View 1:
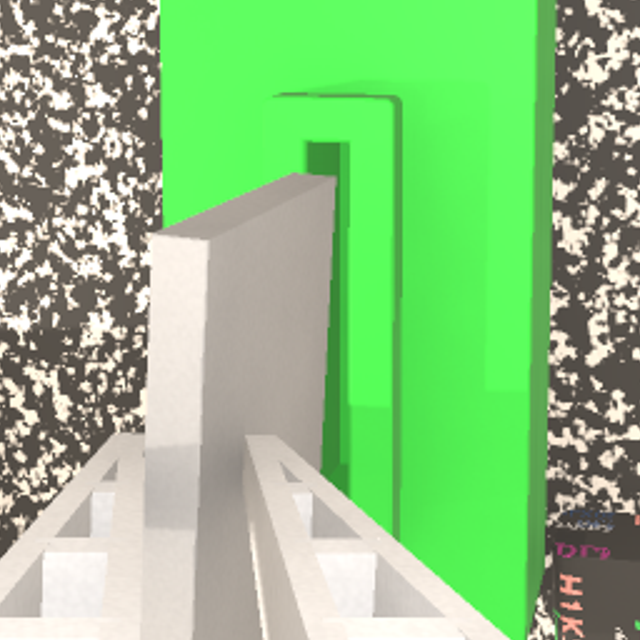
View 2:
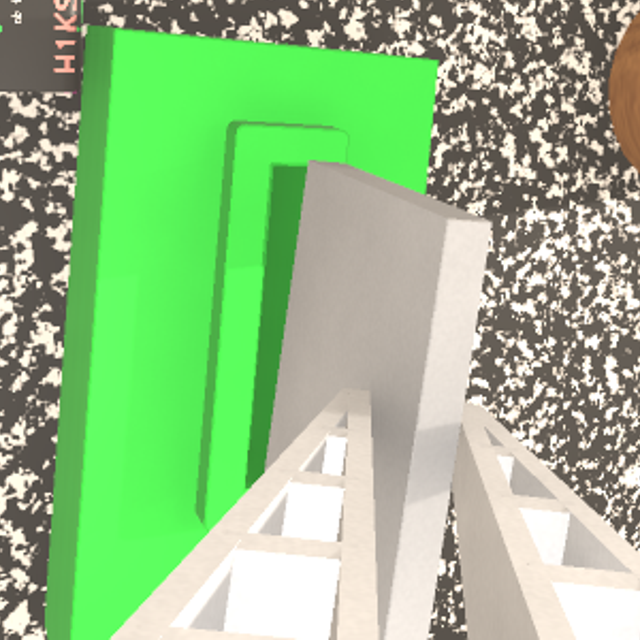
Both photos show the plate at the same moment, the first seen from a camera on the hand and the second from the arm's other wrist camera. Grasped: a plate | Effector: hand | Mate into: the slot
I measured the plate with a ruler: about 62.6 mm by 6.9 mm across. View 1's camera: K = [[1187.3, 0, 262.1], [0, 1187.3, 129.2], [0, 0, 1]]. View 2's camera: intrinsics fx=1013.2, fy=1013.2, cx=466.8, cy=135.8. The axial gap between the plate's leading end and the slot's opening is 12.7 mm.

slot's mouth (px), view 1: (326, 330)
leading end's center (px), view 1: (304, 371)
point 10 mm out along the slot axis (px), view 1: (309, 347)
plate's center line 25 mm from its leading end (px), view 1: (250, 424)
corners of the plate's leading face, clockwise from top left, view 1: (293, 172), (336, 176), (315, 565), (274, 556)
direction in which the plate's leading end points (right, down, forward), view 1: [0.33, -0.10, 0.94]
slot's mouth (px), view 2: (278, 329)
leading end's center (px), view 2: (302, 332)
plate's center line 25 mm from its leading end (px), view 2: (356, 378)
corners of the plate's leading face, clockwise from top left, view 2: (308, 159), (344, 163), (296, 498), (259, 501)
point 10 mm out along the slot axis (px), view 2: (295, 344)
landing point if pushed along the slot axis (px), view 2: (279, 313)
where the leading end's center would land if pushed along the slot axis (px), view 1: (327, 349)
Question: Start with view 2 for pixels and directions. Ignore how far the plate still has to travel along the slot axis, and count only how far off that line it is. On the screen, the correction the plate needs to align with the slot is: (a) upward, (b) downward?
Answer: (b) downward
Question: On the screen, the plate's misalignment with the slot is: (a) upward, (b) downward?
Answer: (a) upward
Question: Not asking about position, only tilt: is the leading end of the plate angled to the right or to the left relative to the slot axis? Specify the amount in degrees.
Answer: 0°
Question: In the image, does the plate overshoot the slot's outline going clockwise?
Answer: Yes.
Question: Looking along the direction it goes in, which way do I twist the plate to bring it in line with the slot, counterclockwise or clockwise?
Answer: Twist it 3° counterclockwise.
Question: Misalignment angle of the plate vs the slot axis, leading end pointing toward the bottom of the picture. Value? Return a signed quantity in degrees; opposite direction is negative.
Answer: -1
